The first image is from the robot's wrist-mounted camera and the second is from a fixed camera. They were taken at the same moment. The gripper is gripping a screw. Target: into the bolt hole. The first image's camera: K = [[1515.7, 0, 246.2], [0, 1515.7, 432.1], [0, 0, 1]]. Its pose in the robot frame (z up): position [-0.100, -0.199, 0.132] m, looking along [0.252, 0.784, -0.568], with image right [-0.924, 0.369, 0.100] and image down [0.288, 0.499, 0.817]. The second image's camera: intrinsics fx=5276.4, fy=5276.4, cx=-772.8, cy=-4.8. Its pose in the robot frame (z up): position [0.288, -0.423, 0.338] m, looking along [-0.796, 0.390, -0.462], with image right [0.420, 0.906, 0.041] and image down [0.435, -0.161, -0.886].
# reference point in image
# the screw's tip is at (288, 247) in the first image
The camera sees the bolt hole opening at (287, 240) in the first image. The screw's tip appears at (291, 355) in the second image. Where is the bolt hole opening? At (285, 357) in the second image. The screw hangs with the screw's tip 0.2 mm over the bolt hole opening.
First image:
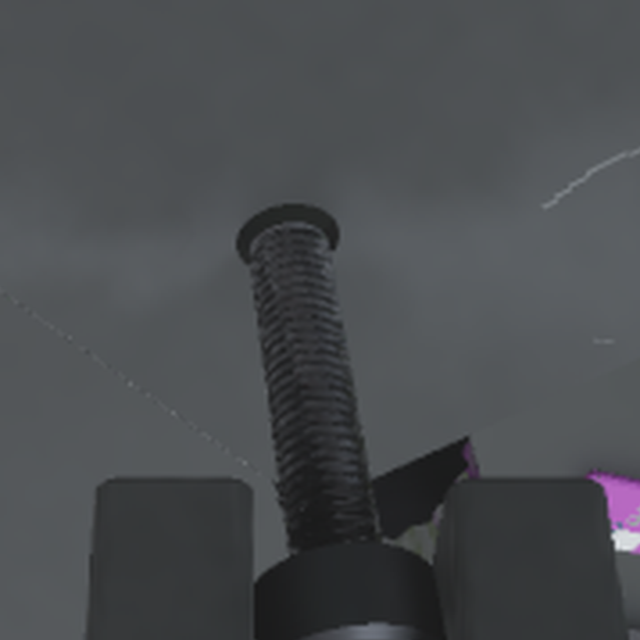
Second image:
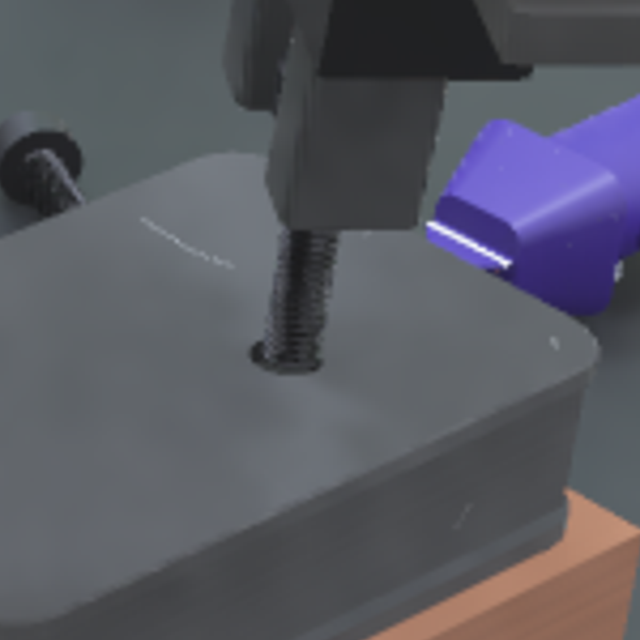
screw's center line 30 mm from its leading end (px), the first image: (346, 621)
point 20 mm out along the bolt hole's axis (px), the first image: (324, 475)
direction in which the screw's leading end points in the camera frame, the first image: [-0.10, -0.82, 0.57]
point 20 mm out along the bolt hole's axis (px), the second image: (312, 187)
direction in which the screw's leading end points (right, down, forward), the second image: [-0.04, 0.89, 0.46]
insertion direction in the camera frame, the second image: [-0.04, 0.89, 0.46]
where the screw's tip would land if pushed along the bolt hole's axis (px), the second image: (291, 357)
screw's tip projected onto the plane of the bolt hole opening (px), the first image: (288, 246)
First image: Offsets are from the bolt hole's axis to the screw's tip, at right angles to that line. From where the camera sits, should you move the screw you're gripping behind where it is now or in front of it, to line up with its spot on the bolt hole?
In front
